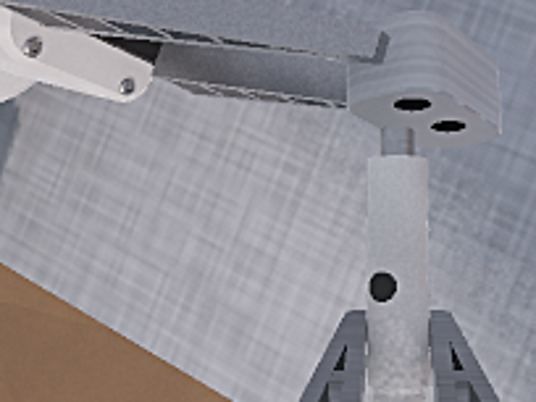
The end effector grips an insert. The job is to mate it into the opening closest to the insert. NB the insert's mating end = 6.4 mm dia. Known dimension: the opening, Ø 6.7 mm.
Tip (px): [396, 129]
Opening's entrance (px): [412, 104]
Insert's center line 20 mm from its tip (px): [397, 235]
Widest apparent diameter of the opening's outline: 35 px
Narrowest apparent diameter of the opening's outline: 12 px
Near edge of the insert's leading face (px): [396, 126]
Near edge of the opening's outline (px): [412, 98]
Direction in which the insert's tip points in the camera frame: [0.00, -0.97, 0.24]
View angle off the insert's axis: 81°
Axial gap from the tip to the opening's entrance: 4.2 mm
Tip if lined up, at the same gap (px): [412, 125]
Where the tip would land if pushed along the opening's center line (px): [396, 108]
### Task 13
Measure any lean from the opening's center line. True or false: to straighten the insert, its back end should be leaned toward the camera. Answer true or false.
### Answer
true
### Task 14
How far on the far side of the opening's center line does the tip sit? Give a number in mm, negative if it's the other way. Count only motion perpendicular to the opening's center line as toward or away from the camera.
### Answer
2.2
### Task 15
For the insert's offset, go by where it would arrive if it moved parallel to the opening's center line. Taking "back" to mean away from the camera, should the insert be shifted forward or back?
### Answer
forward
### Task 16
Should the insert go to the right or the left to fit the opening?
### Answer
It should go to the right.
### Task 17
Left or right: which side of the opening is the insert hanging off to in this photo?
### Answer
left
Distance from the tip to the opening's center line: 3.8 mm
